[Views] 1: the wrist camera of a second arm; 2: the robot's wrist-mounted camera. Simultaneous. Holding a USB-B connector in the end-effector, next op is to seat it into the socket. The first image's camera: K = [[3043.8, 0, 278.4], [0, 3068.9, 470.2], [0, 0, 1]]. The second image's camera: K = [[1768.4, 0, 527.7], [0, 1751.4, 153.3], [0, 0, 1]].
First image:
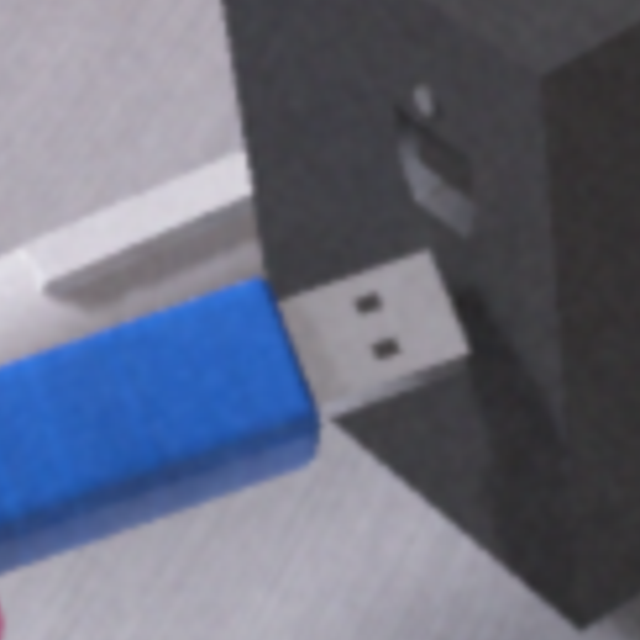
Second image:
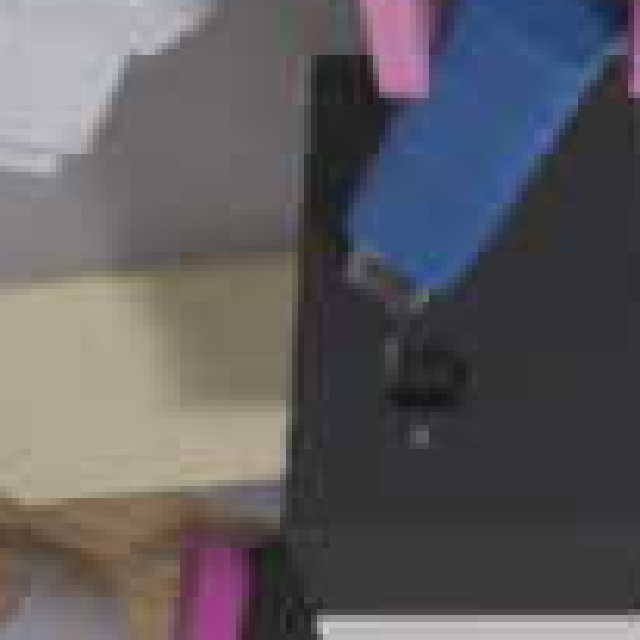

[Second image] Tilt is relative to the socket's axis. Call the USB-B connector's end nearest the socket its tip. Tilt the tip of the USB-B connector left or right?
Right
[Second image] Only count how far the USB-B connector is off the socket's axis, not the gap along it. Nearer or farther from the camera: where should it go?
nearer
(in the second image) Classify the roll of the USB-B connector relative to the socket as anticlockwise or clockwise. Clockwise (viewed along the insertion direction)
clockwise
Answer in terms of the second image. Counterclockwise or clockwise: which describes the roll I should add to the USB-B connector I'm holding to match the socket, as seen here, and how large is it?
Counterclockwise, 32°.
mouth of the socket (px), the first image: (436, 175)
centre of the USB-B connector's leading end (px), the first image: (447, 315)
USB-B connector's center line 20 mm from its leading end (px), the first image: (186, 407)
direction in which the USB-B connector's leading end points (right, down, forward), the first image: [0.94, -0.33, 0.12]
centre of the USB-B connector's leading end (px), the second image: (392, 274)
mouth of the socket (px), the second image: (421, 373)
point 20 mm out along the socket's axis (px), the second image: (409, 291)
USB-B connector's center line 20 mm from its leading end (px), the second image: (445, 180)
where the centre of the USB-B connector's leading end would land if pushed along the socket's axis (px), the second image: (394, 284)
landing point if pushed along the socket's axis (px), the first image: (473, 300)
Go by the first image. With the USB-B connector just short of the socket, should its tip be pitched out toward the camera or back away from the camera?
Back away from the camera
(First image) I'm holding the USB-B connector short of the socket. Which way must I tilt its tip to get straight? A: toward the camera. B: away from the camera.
B
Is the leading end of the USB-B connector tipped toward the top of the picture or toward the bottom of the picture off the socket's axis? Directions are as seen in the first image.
down
